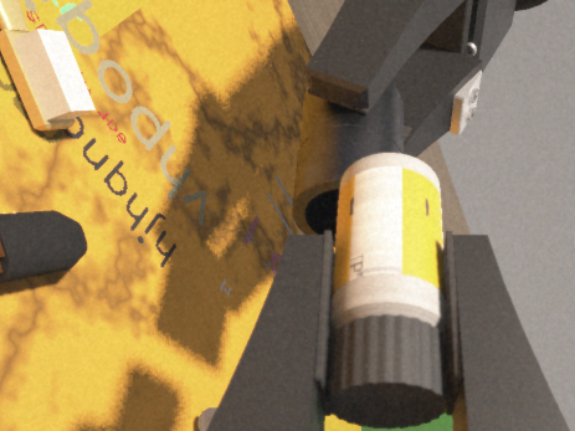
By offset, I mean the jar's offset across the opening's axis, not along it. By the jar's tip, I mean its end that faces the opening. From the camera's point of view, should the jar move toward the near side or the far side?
Toward the far side.
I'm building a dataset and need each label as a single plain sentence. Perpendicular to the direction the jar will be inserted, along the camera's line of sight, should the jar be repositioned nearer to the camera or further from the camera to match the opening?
It should be repositioned further from the camera.
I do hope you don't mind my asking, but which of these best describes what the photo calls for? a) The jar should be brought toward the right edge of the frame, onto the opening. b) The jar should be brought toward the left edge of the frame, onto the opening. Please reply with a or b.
b
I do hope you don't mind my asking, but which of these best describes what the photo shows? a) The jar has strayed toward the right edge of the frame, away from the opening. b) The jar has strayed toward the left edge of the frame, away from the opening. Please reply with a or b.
a
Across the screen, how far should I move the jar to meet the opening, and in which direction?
9.3 mm to the left
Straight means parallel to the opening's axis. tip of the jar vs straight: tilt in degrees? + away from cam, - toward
+2.3°
